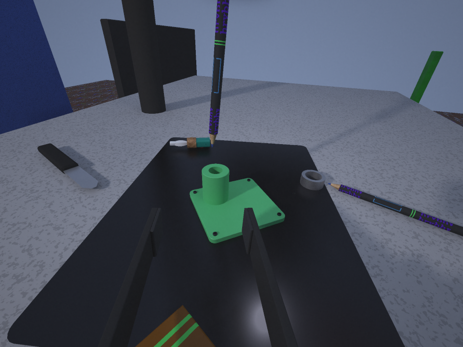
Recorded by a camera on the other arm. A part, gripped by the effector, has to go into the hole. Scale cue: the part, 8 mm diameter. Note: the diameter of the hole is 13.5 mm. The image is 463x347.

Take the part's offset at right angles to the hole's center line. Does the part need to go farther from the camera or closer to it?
Closer to the camera, by 2.8 mm.
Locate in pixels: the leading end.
(212,147)
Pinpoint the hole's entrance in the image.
(215,170)
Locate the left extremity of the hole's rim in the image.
(208,170)
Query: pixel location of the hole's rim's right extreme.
(222,170)
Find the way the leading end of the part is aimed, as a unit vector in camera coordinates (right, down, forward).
[-0.11, 0.86, 0.49]
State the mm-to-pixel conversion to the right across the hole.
1.0
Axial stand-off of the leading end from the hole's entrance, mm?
22.9 mm
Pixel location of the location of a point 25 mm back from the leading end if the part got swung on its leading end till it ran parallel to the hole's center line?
(211,120)
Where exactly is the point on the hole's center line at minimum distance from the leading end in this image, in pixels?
(215,148)
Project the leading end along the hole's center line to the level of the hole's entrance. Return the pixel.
(212,168)
